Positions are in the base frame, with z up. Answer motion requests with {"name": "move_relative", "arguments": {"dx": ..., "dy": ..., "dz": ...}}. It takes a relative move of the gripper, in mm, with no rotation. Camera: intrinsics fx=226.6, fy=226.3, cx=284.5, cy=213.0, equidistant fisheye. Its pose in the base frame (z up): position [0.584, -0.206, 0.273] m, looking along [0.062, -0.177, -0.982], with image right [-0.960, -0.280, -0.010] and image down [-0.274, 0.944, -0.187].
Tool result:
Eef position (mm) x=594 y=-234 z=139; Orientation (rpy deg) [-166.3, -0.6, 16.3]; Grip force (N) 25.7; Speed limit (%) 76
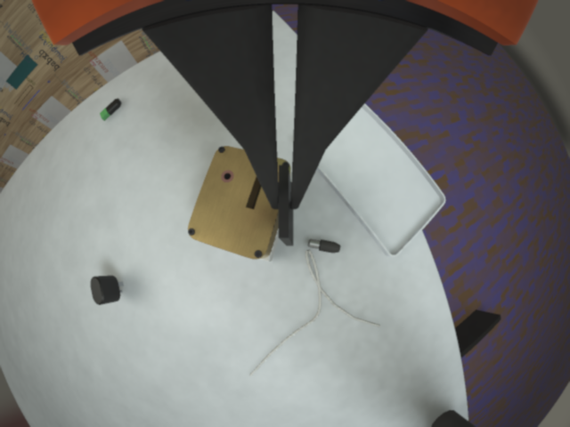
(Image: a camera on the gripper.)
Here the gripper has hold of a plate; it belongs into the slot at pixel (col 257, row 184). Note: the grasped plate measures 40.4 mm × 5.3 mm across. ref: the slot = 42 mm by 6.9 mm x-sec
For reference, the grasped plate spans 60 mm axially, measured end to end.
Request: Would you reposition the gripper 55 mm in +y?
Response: {"name": "move_relative", "arguments": {"dx": 0, "dy": 55, "dz": 0}}
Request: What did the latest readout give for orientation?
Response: [-166.3, -0.6, 16.3]
